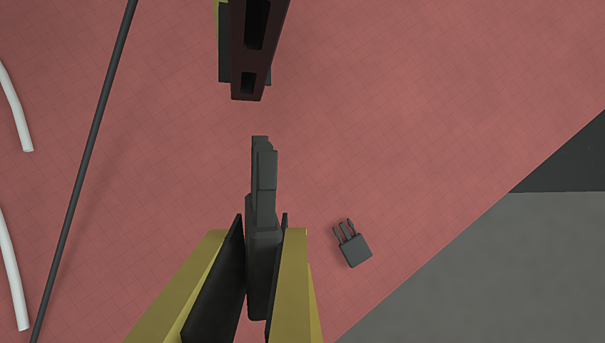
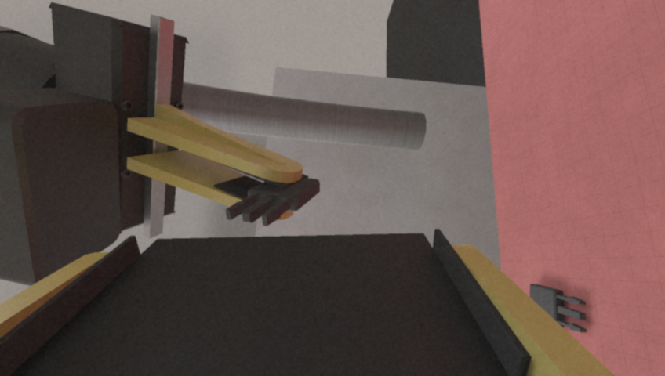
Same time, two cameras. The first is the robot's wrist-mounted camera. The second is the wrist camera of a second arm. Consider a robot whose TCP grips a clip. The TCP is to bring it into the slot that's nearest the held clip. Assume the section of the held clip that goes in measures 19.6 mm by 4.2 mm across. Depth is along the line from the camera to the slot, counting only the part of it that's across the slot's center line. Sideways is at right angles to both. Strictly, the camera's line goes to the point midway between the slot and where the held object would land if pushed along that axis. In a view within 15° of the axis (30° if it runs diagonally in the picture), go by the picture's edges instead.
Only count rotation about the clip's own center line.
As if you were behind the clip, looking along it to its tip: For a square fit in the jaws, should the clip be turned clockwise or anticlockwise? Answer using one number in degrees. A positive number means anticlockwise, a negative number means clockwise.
+14
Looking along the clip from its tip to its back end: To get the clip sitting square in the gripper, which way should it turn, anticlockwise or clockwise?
clockwise
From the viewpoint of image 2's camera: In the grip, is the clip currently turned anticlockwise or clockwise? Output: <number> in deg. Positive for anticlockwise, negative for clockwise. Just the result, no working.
+14
